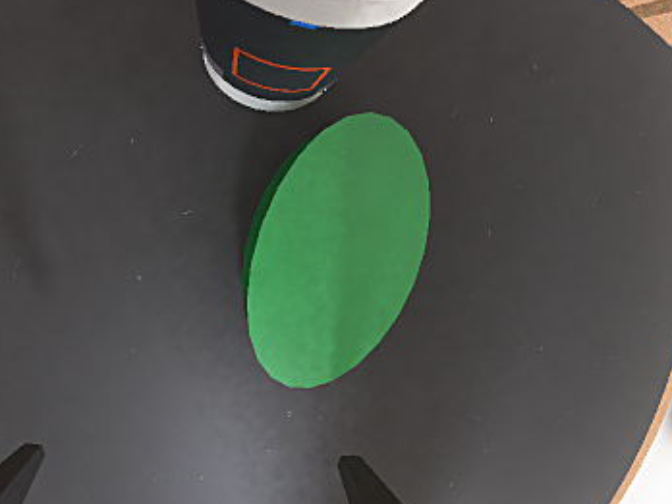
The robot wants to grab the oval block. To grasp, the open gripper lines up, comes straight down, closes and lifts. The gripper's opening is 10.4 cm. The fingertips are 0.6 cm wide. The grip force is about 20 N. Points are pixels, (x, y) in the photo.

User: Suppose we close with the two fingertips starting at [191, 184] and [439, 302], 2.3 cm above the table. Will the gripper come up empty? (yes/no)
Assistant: no
